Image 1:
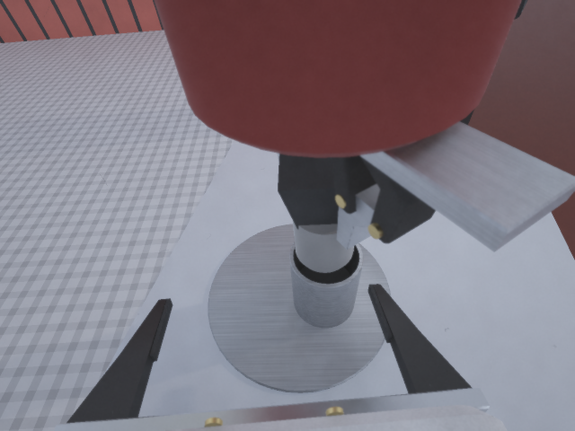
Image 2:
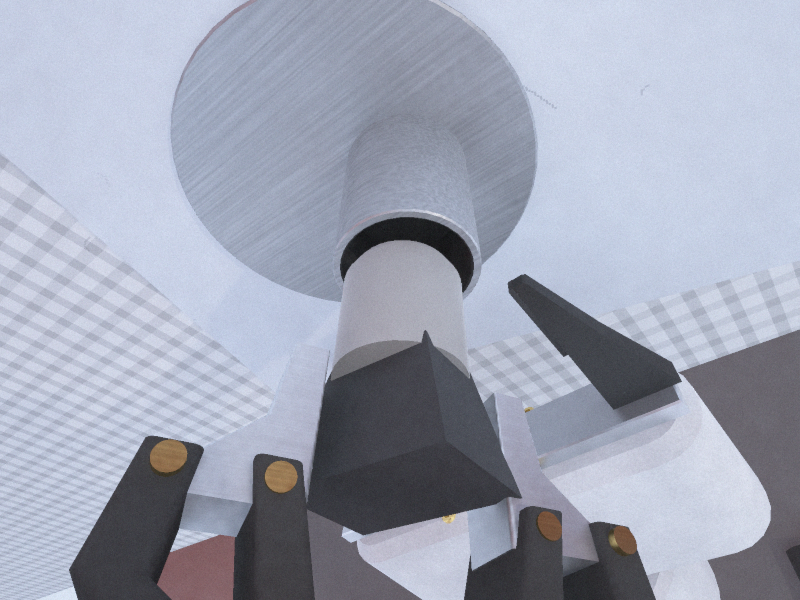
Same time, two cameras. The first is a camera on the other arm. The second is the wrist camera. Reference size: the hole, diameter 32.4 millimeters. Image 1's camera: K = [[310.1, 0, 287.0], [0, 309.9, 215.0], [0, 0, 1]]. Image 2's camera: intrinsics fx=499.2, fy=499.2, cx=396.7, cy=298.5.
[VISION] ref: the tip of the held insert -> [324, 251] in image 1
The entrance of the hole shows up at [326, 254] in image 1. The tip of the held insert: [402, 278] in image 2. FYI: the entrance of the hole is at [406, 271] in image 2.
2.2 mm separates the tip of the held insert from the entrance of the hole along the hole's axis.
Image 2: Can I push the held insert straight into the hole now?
Yes. It's lined up and straight, so guide it straight in.
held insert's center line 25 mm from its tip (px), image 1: [324, 218]
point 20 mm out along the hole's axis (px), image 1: [327, 229]
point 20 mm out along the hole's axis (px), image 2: [407, 332]
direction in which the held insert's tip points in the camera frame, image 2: [0.03, -0.73, 0.69]
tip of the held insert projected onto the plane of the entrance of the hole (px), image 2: [402, 272]
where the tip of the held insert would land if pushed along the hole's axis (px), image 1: [323, 254]

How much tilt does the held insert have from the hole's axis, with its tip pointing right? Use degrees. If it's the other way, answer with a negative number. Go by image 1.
1
